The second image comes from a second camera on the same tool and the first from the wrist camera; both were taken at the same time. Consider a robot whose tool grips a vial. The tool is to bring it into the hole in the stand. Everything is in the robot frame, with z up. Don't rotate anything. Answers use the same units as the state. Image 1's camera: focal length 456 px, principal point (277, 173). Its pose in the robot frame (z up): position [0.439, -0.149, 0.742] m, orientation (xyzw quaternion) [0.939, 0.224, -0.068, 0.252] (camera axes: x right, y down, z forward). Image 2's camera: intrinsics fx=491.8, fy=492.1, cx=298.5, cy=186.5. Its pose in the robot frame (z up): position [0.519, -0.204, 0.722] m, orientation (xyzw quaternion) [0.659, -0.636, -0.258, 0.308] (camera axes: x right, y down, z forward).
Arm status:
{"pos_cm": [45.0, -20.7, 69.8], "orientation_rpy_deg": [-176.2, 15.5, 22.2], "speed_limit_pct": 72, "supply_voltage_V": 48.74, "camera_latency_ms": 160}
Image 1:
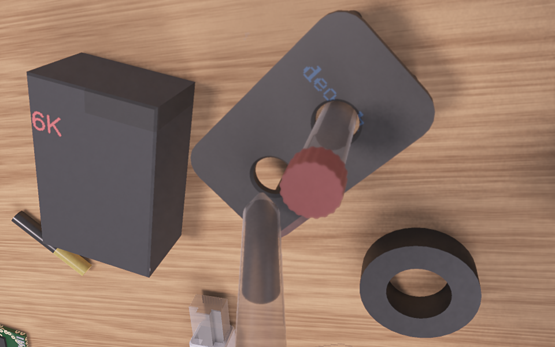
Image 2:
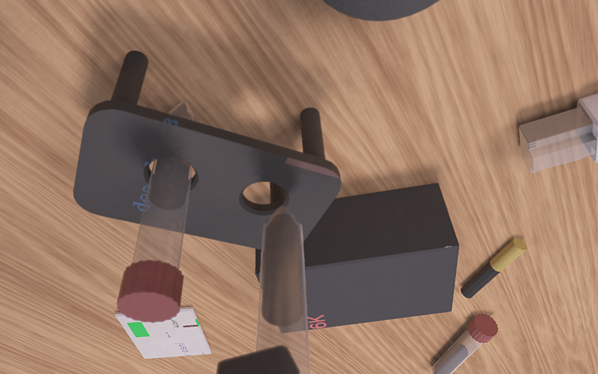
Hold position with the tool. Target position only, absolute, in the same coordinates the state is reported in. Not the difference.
[45.0, -20.7, 69.8]
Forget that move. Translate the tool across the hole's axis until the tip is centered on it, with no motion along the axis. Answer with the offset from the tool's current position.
[0.0, 0.4, 0.0]
